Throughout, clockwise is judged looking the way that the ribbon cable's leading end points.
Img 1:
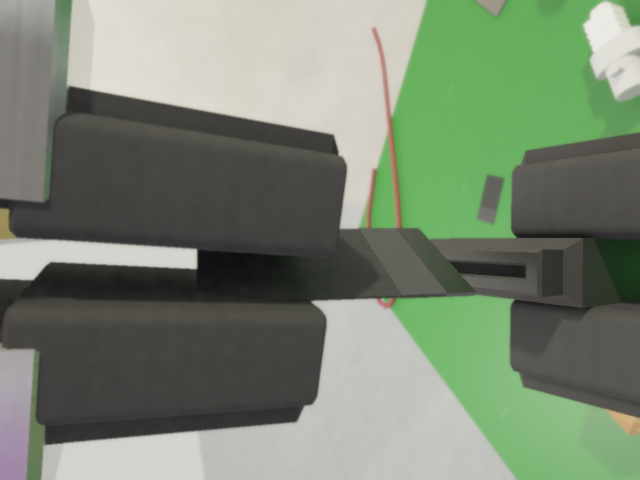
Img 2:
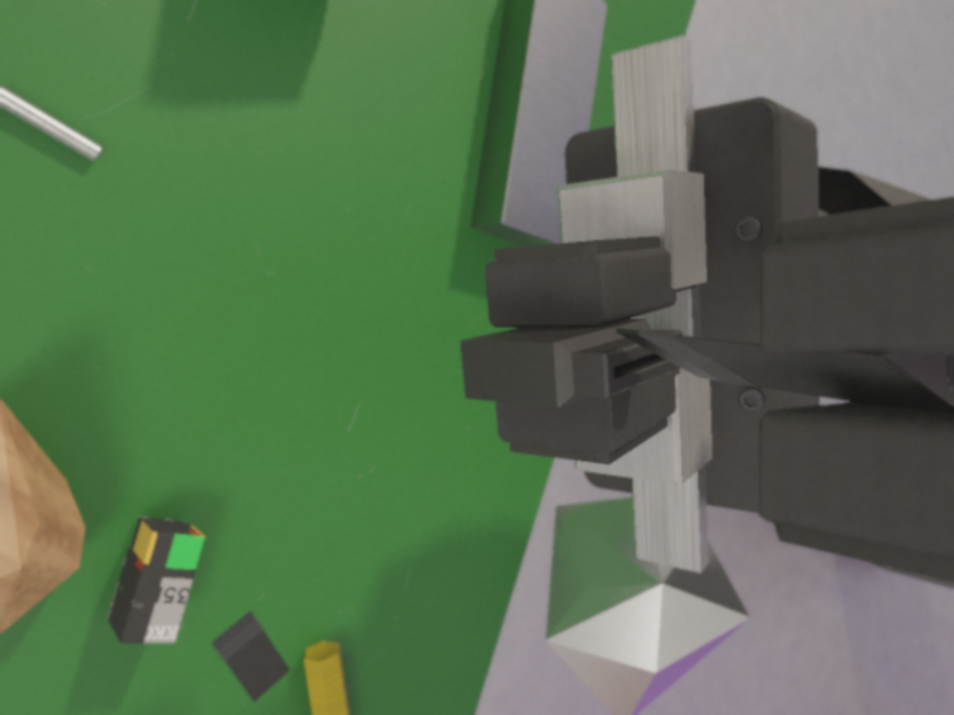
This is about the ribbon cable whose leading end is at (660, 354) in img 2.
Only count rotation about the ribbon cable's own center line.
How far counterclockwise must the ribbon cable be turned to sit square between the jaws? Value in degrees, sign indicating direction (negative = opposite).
21
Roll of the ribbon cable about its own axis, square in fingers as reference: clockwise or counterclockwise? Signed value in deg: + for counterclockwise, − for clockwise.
-21
